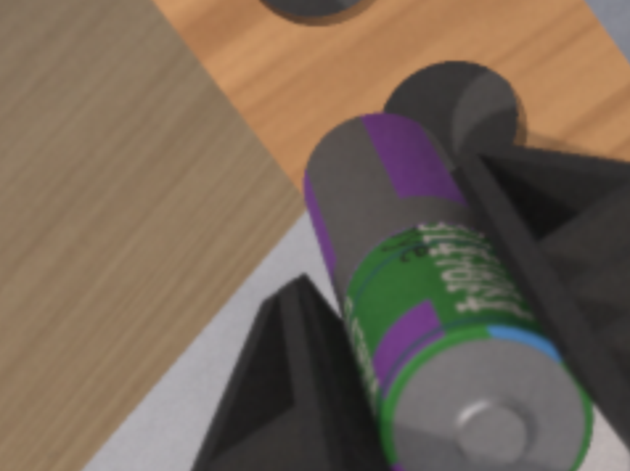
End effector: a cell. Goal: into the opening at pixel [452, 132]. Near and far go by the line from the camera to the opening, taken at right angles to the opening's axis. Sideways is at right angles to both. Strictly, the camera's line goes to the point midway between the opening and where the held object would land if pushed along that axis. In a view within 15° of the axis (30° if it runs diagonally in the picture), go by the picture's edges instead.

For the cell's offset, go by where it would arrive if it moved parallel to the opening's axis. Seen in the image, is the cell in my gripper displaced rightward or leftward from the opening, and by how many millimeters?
Leftward, 9 mm
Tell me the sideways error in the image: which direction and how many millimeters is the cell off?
Left, 9 mm
